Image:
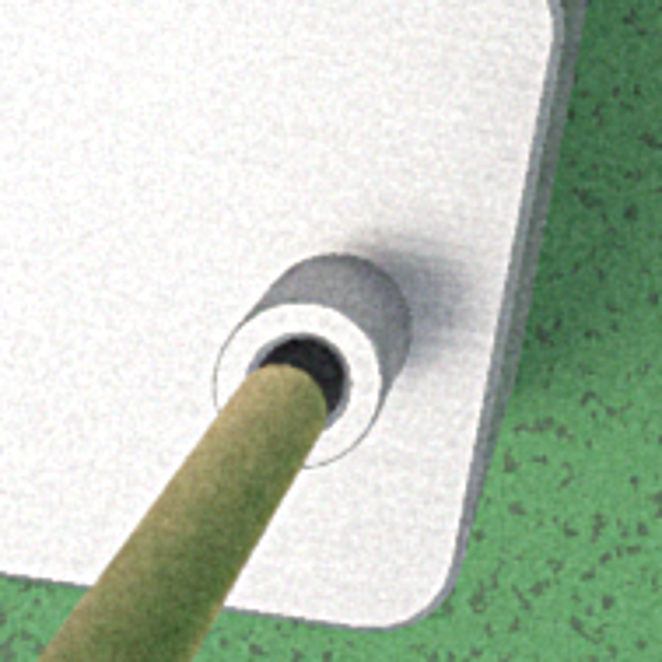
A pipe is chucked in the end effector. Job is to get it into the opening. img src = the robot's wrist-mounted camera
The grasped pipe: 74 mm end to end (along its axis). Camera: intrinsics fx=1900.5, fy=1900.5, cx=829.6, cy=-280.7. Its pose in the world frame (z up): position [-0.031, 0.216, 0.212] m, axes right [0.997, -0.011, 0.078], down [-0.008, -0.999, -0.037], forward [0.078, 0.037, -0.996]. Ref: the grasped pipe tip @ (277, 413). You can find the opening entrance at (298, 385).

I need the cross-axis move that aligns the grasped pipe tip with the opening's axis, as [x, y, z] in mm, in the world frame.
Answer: [-2.6, -4.1, 0.0]
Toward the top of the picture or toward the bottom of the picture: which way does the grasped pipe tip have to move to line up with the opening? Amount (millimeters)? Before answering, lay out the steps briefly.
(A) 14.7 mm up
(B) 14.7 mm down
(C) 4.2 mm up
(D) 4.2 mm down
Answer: Leading end at (277, 413), opening at (298, 385)
Gap along the axis ≈ 19.6 mm
Pushed straight in, it lands at (333, 328)
Its miss has a component of 56.5 px toward the top of the picture
Scale that way ≈ 13.54 px/mm
Offset = 56.5 / 13.54 = 4.2 mm
Answer: D
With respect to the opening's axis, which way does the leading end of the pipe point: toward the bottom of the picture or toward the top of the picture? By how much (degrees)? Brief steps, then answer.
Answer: Leading end at (277, 413)
20 mm back along its center line: (183, 558)
If it were straight, that would be at (199, 534)
The difference has a component of 23.9 px toward the bottom of the picture
At about 18.8 px/mm, that's 23.9 / 18.8 = 1.3 mm
Its tail end leans asin(1.3 / 20) = 4° that way, so its leading end points toward the top of the picture
Answer: Up, 4°
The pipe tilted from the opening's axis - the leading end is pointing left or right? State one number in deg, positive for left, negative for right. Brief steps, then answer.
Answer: Leading end at (277, 413)
20 mm back along its center line: (183, 558)
If it were straight, that would be at (199, 534)
The difference has a component of 15.9 px left
At about 18.94 px/mm, that's 15.9 / 18.94 = 0.8 mm
Its tail end leans asin(0.8 / 20) = 2° that way, so its leading end points right
Answer: -2
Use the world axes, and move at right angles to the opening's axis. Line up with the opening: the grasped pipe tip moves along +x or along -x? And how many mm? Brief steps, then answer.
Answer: Move right ≈ -2.5 mm, along [1.00, -0.01, 0.00]
Move toward the bottom of the picture ≈ 4.2 mm, along [-0.01, -1.00, 0.00]
x: -2.5 × 1.0 + 4.2 × -0.01 = -2.5 mm
Answer: -x, 2.5 mm
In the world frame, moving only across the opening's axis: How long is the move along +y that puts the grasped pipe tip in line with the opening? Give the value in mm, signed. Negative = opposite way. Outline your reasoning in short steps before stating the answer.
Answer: Move right ≈ -2.5 mm, along [1.00, -0.01, 0.00]
Move toward the bottom of the picture ≈ 4.2 mm, along [-0.01, -1.00, 0.00]
y: -2.5 × -0.01 + 4.2 × -1.0 = -4.2 mm
Answer: -4.2
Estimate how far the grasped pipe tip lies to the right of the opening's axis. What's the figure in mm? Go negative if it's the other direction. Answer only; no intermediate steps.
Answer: +2.5
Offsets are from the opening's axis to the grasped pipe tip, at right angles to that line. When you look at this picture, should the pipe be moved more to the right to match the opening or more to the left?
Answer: left
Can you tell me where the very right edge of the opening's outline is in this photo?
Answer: (343, 384)
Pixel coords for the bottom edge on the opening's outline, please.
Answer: (297, 430)
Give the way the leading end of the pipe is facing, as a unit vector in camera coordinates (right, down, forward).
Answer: [-0.04, -0.03, 1.00]
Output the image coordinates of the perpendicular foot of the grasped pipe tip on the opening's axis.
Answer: (236, 480)
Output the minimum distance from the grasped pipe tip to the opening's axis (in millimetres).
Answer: 4.9 mm
